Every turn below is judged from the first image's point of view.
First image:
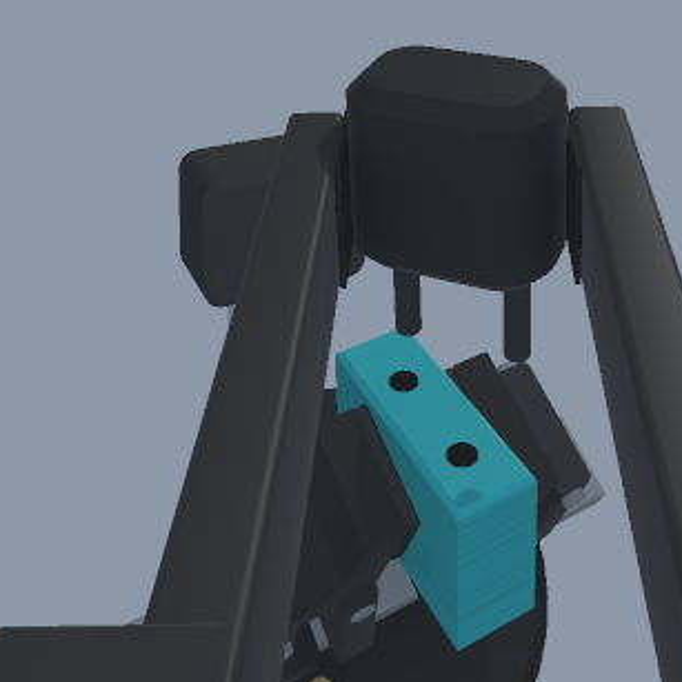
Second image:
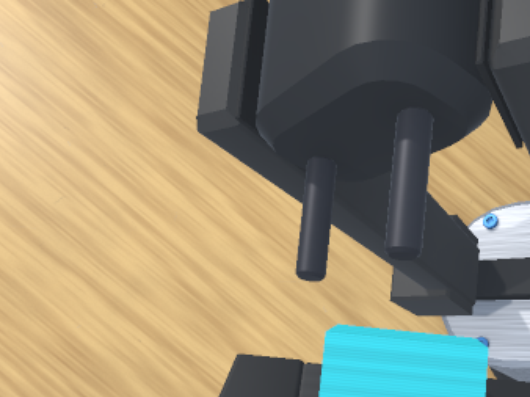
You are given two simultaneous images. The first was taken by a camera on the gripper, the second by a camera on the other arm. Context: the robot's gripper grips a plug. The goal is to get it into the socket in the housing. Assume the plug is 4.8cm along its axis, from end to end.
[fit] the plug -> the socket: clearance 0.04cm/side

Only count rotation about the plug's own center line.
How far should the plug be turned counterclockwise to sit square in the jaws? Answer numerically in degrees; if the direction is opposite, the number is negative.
22
